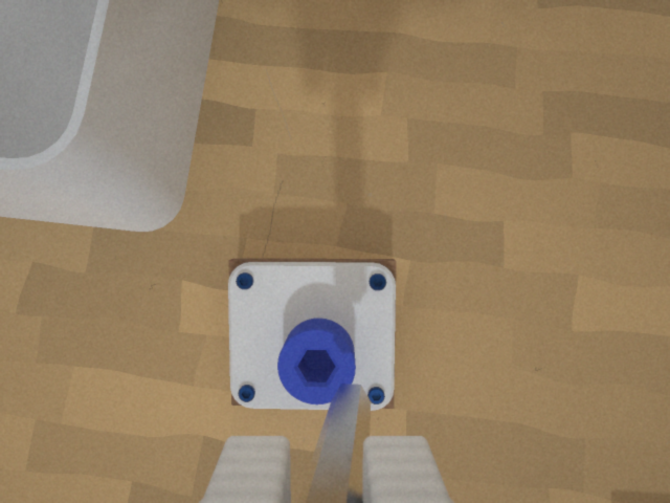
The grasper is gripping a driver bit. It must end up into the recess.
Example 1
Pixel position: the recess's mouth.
[316, 367]

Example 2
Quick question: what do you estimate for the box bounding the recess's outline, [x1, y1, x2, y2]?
[298, 351, 334, 383]

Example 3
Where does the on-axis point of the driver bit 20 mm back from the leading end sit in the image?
[345, 430]

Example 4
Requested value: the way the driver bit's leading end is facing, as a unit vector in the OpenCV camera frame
[0.11, 0.03, 0.99]

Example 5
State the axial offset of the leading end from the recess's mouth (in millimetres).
12.6

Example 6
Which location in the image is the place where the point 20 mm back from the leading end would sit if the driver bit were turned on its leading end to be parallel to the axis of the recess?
[352, 443]

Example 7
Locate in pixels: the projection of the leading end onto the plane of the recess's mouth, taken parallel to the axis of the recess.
[350, 381]

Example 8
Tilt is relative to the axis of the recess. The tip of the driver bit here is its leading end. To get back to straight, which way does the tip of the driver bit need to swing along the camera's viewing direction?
Toward the camera

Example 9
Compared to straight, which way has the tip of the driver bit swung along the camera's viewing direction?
Away from the camera

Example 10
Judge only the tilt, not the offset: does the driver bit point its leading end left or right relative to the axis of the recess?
right

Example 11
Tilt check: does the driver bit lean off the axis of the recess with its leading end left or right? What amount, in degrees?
5° right

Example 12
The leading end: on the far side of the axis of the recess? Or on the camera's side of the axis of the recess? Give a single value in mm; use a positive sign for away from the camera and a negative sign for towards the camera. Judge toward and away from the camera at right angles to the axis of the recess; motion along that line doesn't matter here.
3.1

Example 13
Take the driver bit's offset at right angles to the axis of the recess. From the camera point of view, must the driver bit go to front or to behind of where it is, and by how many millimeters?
To front, 3.1 mm
